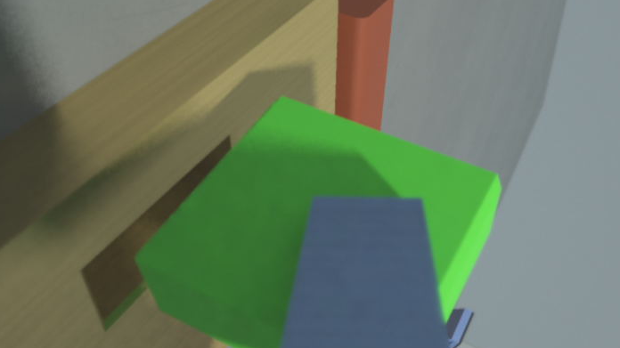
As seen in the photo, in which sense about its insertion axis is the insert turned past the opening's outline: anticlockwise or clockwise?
anticlockwise

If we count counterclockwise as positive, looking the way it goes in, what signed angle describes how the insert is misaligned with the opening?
7°

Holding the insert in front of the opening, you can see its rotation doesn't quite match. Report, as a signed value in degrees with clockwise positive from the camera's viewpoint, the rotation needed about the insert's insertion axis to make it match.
+7 degrees

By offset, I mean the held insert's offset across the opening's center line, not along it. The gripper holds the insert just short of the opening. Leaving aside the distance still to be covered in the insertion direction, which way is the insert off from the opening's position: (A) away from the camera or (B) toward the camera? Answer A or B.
B

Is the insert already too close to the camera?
Yes

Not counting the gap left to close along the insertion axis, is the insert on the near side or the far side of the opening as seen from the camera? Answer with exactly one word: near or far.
near

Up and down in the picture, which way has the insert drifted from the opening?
Up
